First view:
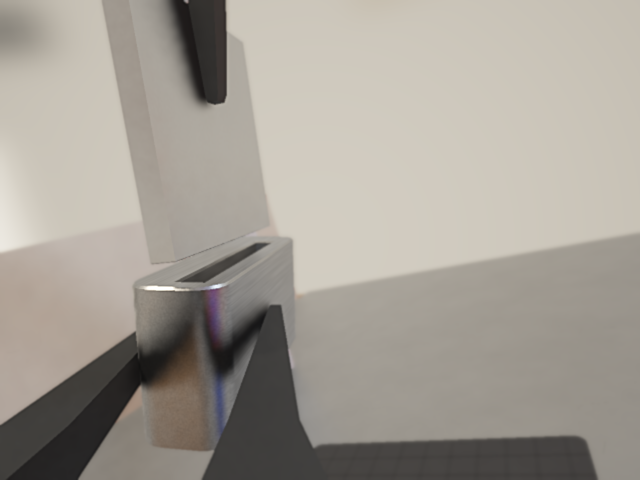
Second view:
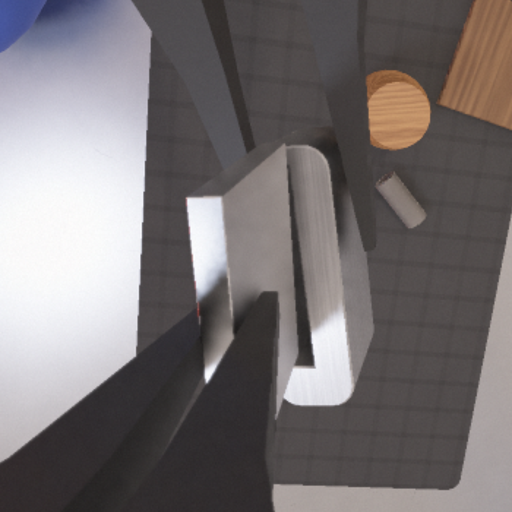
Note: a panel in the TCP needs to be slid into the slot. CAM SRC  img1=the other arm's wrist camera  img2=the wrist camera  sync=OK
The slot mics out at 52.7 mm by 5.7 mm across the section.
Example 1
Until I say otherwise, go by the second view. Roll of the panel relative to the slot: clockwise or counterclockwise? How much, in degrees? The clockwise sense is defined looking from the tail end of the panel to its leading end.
4° clockwise
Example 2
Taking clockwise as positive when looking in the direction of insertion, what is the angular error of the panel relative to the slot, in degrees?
4°
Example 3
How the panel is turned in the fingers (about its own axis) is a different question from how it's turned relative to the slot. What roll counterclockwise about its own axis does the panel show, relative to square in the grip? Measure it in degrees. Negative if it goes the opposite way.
0
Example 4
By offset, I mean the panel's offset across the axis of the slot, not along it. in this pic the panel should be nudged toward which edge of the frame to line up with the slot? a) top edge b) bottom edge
b
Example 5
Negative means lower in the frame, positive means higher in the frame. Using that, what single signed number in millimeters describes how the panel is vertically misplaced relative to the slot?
+6.8 mm
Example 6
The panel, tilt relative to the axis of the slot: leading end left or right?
Left
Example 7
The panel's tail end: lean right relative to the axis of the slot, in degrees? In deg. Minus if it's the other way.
+7
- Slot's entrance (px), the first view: [235, 256]
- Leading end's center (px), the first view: [224, 240]
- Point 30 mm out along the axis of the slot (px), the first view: [229, 139]
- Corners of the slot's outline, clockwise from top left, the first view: [177, 281], [255, 241], [273, 241], [203, 282]
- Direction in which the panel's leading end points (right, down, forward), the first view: [0.13, 0.98, 0.13]
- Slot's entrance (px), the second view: [290, 271]
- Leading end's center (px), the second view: [281, 252]
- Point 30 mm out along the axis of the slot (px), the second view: [249, 323]
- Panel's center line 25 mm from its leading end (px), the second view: [258, 292]
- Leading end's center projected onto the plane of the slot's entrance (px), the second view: [287, 245]
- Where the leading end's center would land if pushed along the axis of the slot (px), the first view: [225, 262]
